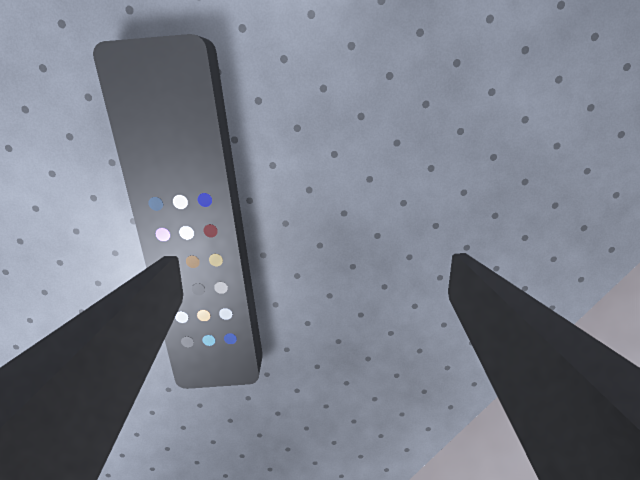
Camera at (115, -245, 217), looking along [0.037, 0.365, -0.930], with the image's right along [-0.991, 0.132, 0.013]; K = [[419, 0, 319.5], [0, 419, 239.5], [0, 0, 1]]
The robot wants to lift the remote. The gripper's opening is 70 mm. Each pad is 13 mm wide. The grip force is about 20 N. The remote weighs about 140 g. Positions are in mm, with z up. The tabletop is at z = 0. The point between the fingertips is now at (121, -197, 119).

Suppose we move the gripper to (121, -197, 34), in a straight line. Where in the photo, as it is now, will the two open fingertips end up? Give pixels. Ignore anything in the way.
(236, 192) and (393, 190)

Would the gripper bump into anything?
No.
